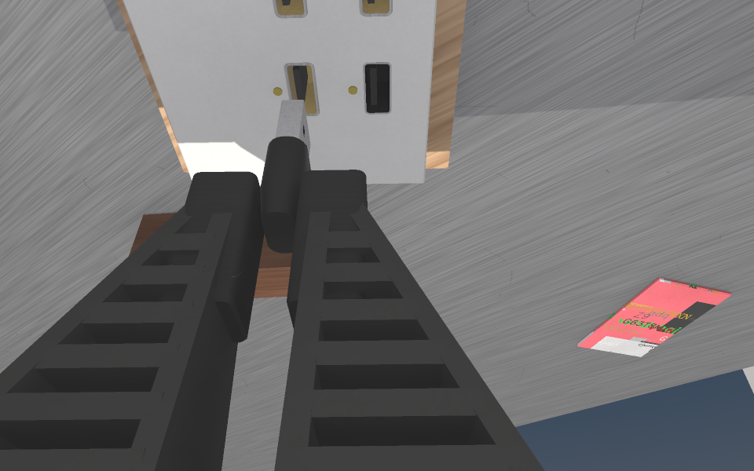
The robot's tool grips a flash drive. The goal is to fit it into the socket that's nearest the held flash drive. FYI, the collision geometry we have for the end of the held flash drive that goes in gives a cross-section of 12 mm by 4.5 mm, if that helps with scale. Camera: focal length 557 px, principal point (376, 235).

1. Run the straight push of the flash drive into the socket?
Yes. It's lined up and straight, so guide it straight in.

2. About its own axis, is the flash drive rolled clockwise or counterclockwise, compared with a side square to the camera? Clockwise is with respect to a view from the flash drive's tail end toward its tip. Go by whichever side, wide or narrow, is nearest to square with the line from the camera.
Counterclockwise
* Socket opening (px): (302, 90)
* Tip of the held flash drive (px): (296, 123)
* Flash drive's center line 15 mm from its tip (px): (289, 173)
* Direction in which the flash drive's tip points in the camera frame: [0.00, -0.77, 0.64]

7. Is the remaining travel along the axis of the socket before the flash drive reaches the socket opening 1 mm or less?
No
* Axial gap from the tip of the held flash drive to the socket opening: 11.1 mm
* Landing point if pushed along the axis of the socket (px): (301, 90)
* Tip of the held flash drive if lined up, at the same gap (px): (298, 123)
